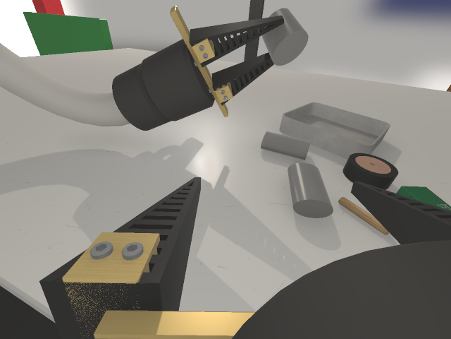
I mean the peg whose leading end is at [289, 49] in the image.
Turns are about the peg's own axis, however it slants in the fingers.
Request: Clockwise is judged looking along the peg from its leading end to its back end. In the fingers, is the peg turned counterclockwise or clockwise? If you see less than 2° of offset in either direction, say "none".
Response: Counterclockwise
